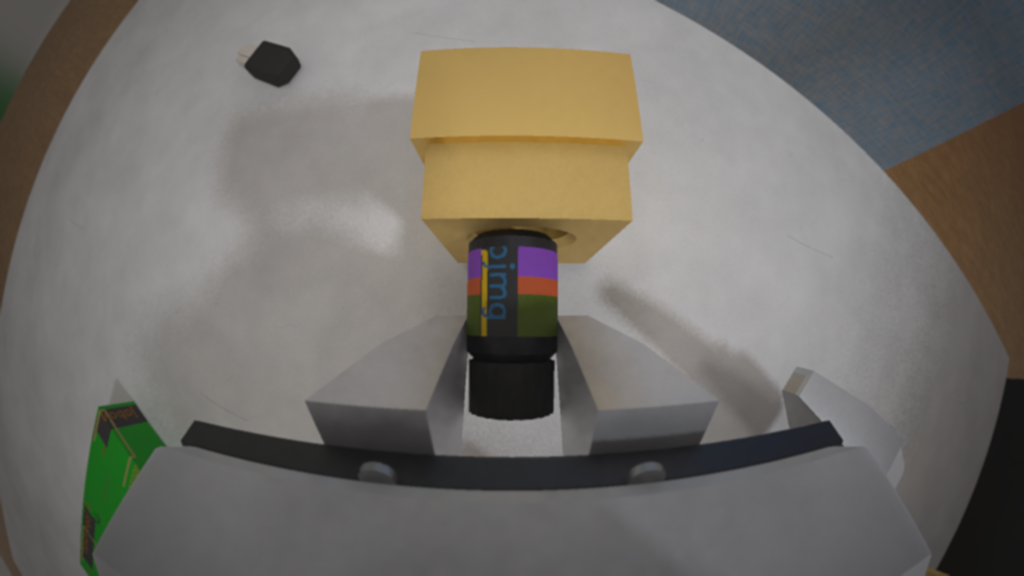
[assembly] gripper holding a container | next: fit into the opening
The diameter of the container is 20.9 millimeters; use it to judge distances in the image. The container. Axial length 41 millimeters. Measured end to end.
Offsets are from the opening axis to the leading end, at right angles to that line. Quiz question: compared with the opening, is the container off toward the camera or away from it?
Toward it
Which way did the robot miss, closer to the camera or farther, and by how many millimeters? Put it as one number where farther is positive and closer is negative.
-4.2 mm
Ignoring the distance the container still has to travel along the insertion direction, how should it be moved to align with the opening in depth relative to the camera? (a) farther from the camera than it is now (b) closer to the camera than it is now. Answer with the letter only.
a
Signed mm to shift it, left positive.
-2.0 mm
